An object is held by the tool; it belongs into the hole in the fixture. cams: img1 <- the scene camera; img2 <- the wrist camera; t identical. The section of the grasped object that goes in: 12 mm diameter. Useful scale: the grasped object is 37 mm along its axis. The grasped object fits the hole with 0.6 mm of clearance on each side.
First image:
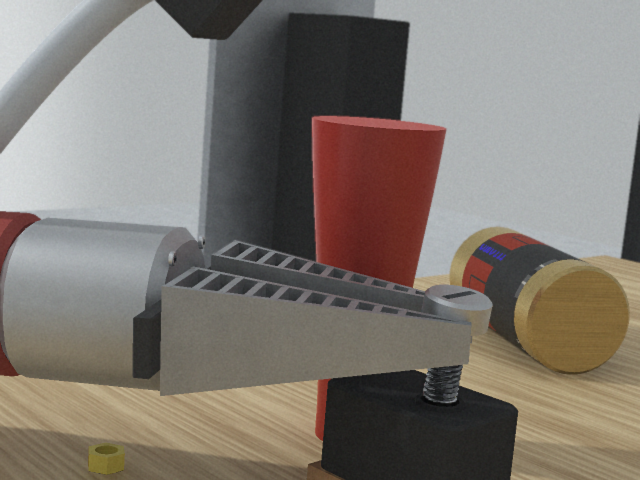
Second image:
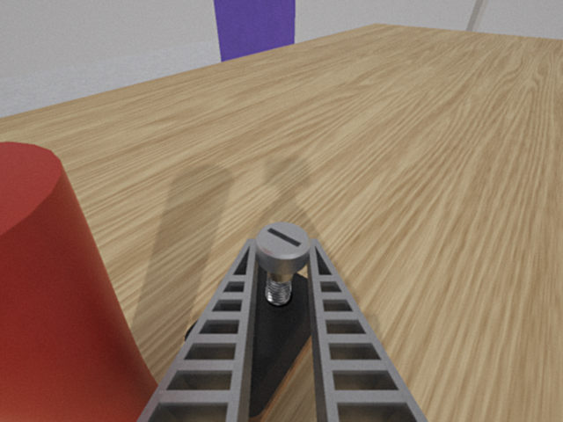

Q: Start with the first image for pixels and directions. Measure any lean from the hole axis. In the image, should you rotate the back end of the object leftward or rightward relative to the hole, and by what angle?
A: Leftward, 5°
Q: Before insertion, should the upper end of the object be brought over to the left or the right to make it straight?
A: left
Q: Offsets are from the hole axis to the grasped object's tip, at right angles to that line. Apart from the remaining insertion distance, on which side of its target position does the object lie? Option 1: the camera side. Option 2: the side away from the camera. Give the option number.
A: 2
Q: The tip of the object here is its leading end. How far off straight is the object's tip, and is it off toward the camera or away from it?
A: 4°, away from the camera
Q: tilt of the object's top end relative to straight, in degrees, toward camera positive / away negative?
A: +4°
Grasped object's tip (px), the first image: [439, 397]
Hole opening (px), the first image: [440, 400]
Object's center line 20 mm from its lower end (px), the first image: [449, 342]
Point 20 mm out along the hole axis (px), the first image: [445, 343]
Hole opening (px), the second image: [279, 295]
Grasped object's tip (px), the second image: [277, 295]
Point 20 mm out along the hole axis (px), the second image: [279, 269]
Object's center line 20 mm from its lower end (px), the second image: [280, 266]
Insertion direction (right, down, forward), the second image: [0.00, 0.77, 0.64]
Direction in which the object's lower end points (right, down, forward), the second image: [-0.07, 0.82, 0.57]
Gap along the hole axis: 0.8 mm
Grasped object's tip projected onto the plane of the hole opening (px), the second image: [277, 296]
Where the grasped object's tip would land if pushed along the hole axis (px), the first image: [439, 399]
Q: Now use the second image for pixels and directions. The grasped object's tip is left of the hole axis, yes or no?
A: Yes
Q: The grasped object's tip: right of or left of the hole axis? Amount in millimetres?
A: 0.8 mm left
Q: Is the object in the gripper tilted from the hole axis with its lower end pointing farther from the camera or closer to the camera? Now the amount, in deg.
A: 5° closer
